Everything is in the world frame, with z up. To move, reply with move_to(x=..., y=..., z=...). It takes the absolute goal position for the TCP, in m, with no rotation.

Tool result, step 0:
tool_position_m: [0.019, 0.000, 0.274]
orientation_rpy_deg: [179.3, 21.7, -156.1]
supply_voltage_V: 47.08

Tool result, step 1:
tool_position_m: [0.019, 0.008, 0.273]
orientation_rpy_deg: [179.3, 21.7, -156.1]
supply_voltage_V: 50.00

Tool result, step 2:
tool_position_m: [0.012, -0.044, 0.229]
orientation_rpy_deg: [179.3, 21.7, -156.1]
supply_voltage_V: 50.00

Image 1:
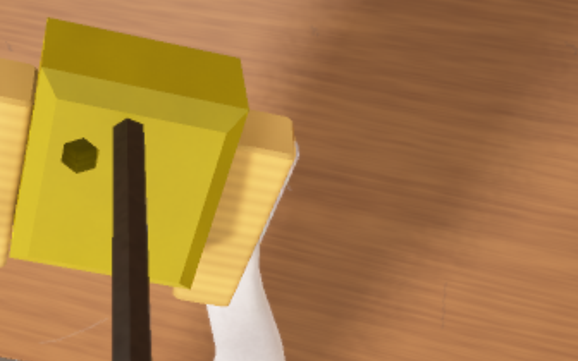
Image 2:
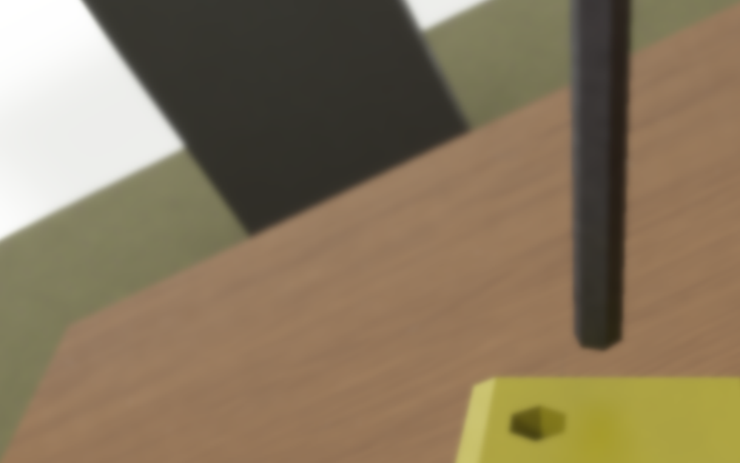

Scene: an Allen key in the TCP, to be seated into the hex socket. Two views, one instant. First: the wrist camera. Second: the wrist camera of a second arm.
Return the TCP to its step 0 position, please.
move_to(x=0.019, y=0.000, z=0.274)
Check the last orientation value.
[179.3, 21.7, -156.1]
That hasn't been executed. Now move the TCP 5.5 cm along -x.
move_to(x=-0.043, y=-0.044, z=0.229)
